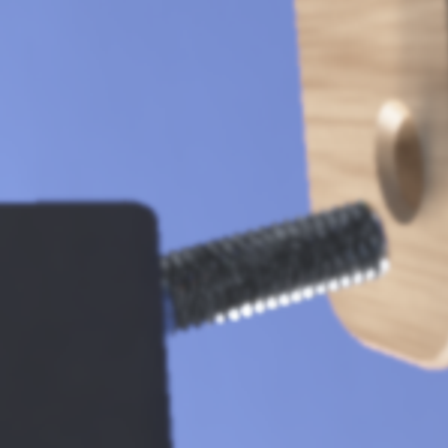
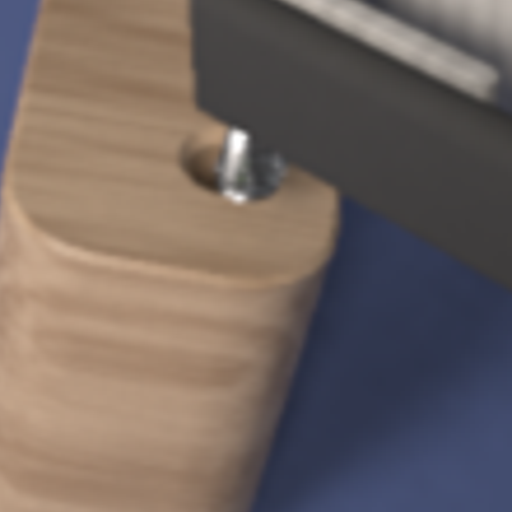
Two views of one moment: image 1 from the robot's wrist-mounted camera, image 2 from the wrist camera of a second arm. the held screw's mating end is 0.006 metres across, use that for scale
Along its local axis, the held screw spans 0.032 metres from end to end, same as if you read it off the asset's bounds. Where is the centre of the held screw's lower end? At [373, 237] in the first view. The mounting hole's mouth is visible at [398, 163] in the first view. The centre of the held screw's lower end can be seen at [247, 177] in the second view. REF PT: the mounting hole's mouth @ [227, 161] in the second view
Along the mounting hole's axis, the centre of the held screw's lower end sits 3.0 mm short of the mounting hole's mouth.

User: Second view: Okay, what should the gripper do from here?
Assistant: Swing the held screw's back end 2.0° left and 7.0° away from the camera, pivoting on its tip. Shift the held screw 2.1 mm left and 4.7 mm away from the camera. Then slide it straight in.
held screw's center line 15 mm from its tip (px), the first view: [177, 291]
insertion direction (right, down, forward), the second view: [0.01, 0.67, 0.74]
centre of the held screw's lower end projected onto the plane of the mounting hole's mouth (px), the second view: [241, 201]
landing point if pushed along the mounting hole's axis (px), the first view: [412, 232]

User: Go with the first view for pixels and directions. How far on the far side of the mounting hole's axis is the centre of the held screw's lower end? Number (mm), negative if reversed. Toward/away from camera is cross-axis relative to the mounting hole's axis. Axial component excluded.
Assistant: -1.1

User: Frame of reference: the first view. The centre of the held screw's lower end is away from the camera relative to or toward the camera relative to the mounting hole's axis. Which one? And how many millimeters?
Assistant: toward, 1.1 mm
